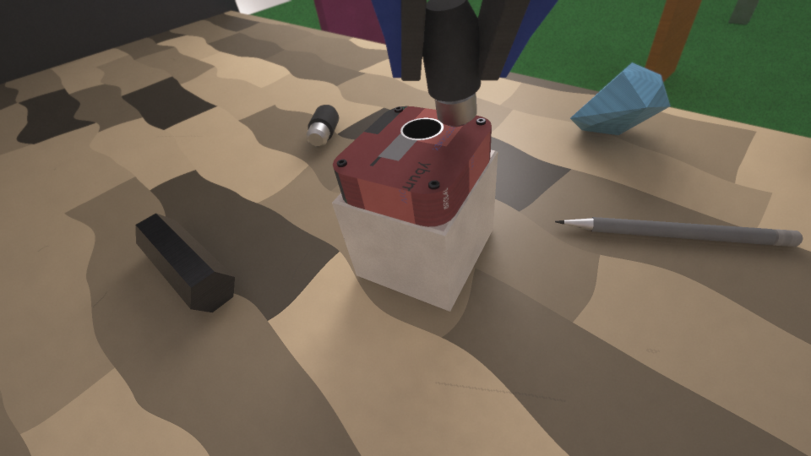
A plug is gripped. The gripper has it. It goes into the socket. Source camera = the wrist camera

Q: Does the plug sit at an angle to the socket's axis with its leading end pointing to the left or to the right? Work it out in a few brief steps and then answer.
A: Leading end at (457, 118)
30 mm back along its center line: (449, 42)
If it were straight, that would be at (455, 38)
The difference has a component of 6.1 px to the left
At about 2.99 px/mm, that's 6.1 / 2.99 = 2.0 mm
Its top leans asin(2.0 / 30) = 4° that way, so its leading end points to the right
Final answer: right
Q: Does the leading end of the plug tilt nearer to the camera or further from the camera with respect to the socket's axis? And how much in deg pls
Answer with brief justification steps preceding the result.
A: Leading end at (457, 118)
30 mm back along its center line: (449, 42)
If it were straight, that would be at (455, 38)
The difference has a component of 3.4 px nearer to the camera
At about 1.01 px/mm, that's 3.4 / 1.01 = 3.4 mm
Its top leans asin(3.4 / 30) = 7° that way, so its leading end points further from the camera
Final answer: further, 7°
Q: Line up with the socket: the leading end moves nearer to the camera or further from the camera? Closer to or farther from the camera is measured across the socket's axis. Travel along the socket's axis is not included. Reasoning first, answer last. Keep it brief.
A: Leading end at (457, 118), socket at (421, 128)
Gap along the axis ≈ 4.8 mm
Pushed straight in, it lands at (457, 129)
Its miss has a component of 3.9 px nearer to the camera
Scale that way ≈ 1.23 px/mm
Offset = 3.9 / 1.23 = 3.2 mm
Final answer: further
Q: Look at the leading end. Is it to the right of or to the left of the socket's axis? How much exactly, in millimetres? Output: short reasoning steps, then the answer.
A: Leading end at (457, 118), socket at (421, 128)
Gap along the axis ≈ 4.8 mm
Pushed straight in, it lands at (457, 129)
Its miss has a component of 35.6 px to the right
Scale that way ≈ 2.44 px/mm
Offset = 35.6 / 2.44 = 14.6 mm
Final answer: right, 14.6 mm
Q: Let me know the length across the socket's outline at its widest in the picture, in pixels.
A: 39 px
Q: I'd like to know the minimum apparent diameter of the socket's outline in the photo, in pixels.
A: 19 px
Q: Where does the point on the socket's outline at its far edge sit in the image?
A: (421, 119)
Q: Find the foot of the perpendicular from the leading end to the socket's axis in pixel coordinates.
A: (420, 118)
